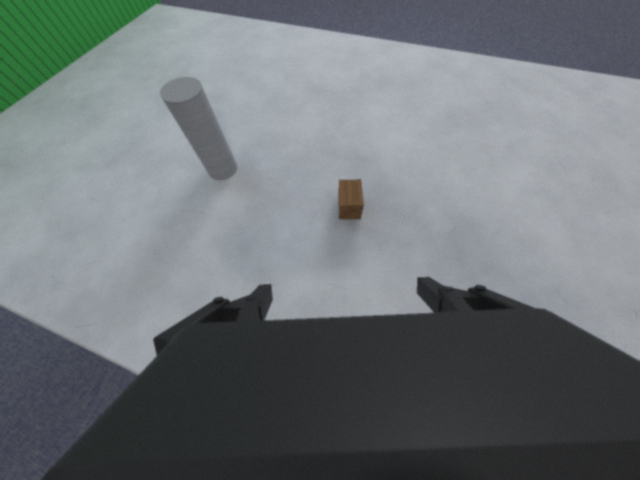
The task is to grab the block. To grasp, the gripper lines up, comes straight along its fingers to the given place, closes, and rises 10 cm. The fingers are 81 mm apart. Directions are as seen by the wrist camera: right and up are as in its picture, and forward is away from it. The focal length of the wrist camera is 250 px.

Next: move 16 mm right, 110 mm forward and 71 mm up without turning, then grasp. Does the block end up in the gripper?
Yes.

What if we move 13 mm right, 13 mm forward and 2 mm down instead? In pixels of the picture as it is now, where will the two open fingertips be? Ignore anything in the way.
[297, 290] and [430, 284]

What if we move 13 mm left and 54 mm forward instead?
[268, 277] and [373, 272]

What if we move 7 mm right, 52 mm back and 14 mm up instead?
[264, 284] and [493, 273]

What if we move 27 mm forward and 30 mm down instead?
[280, 328] and [400, 323]
